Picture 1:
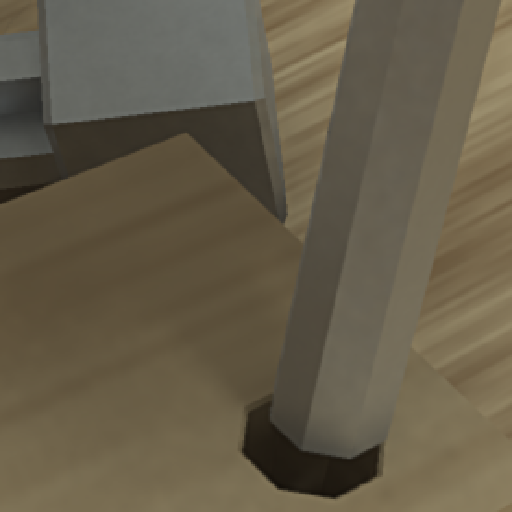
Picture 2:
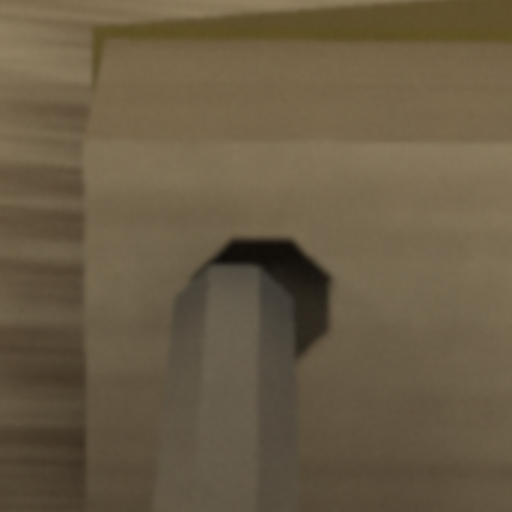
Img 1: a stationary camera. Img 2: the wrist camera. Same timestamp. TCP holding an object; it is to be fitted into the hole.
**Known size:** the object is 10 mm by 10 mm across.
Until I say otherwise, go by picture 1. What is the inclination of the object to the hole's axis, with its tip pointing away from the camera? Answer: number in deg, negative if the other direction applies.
-2.1
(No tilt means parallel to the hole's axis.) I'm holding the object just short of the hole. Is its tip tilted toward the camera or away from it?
Toward the camera.
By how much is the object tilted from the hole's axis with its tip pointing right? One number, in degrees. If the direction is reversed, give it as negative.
1.1
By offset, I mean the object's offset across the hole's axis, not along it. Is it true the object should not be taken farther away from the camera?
Yes
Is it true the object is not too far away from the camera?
No
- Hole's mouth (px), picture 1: (313, 441)
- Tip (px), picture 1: (330, 413)
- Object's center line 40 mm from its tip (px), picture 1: (418, 37)
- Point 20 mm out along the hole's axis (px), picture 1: (355, 274)
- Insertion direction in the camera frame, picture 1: [-0.27, 0.67, 0.70]
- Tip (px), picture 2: (233, 320)
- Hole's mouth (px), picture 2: (261, 304)
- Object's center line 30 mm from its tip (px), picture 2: (227, 490)
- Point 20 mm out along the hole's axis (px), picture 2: (265, 400)
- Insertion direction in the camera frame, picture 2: [-0.01, -0.25, 0.97]
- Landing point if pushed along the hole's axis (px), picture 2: (233, 314)
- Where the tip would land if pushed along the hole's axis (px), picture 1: (327, 423)
